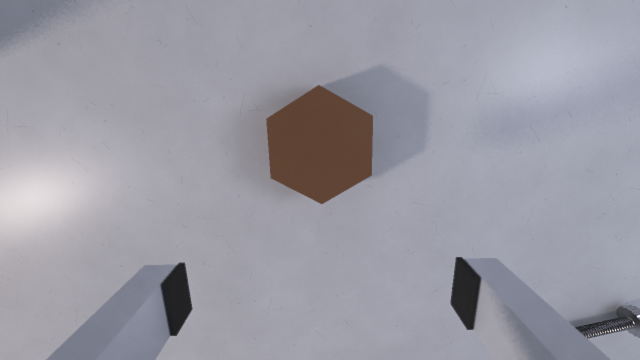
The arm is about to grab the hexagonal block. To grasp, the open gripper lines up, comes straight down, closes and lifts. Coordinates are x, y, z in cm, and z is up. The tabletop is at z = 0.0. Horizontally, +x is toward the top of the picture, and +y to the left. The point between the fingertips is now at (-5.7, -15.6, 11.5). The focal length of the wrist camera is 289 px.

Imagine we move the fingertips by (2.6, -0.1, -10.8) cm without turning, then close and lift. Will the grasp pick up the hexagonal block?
Yes

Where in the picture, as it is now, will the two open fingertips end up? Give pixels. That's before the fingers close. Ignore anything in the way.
(250, 161) and (391, 158)

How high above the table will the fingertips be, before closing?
0.7 cm

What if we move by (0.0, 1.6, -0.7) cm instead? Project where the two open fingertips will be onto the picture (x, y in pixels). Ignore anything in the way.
(157, 274) and (405, 269)

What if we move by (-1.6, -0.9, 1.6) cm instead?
(202, 353) and (494, 347)

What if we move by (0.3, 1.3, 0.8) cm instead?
(141, 293) and (425, 287)

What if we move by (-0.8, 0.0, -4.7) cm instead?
(227, 245) and (412, 242)
